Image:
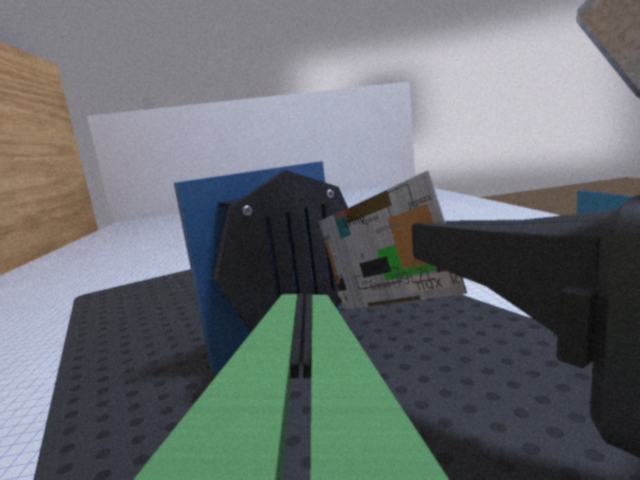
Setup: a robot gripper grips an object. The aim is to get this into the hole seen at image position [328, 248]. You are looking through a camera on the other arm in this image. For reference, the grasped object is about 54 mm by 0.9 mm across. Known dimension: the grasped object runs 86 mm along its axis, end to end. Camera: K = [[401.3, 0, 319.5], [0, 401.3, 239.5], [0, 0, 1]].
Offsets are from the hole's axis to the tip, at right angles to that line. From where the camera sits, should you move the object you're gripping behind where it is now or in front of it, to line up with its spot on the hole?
Behind
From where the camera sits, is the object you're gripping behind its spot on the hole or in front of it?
In front
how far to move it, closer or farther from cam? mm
farther, 3.2 mm
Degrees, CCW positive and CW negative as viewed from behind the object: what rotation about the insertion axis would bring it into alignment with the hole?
2°
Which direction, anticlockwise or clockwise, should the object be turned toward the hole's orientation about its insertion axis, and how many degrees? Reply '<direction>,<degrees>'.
anticlockwise,2
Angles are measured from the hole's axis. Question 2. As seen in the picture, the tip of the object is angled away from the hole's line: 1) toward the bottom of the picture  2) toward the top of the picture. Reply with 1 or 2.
1
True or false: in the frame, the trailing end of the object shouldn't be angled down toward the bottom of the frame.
False
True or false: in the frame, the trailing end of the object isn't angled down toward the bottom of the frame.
True
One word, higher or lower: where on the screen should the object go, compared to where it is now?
higher
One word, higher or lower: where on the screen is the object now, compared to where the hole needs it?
lower
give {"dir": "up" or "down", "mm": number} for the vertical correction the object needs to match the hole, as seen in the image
{"dir": "up", "mm": 9.0}
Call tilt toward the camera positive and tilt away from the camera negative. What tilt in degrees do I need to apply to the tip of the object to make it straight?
+7°
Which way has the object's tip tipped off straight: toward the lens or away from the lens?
Away from the lens, by 7°.
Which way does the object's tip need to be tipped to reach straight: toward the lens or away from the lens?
Toward the lens, by 7°.
